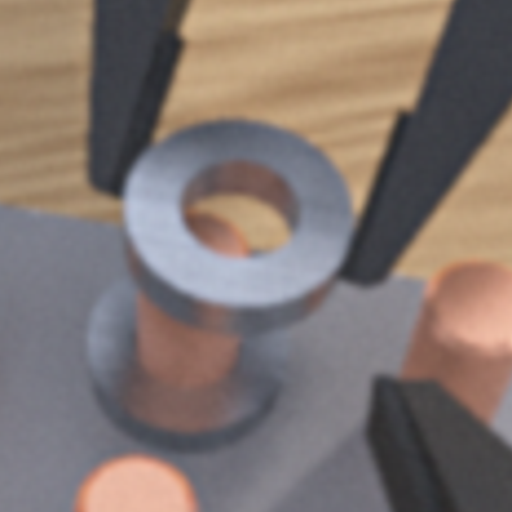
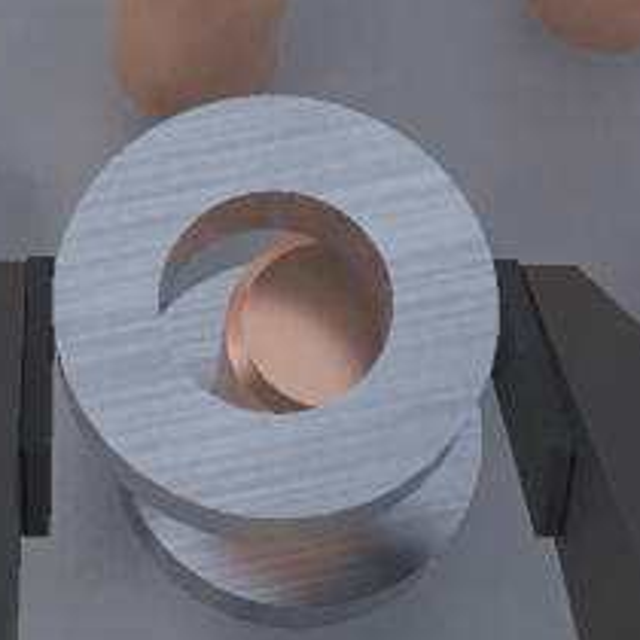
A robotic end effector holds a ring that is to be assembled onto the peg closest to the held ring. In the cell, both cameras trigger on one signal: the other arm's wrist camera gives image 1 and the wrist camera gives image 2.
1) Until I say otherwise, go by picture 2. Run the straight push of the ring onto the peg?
Not yet. Tilt the ring's back end 3° away from the camera, pivoting on its leading end. Move the ring 4.7 mm right and 3.5 mm away from the camera. Then push it straight on.

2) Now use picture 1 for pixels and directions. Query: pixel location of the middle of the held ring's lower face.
(233, 242)

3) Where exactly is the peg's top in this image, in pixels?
(194, 251)

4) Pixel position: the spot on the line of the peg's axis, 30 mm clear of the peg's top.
(204, 132)

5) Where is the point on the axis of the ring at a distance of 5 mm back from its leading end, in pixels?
(236, 223)

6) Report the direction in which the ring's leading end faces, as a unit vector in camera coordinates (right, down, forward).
[-0.01, 0.49, 0.87]

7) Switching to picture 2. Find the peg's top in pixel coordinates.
(331, 324)

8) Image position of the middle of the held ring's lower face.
(269, 335)

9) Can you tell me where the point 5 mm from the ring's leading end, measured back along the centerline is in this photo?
(272, 315)

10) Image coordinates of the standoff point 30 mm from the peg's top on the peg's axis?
(377, 172)

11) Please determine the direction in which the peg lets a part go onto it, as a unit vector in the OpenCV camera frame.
[-0.03, 0.35, 0.94]

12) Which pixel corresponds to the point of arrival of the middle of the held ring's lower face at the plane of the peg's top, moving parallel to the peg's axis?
(266, 347)

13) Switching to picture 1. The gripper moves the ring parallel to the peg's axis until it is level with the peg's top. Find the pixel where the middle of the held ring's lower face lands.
(232, 252)

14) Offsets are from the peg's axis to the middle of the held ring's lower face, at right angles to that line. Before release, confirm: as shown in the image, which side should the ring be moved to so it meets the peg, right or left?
Left
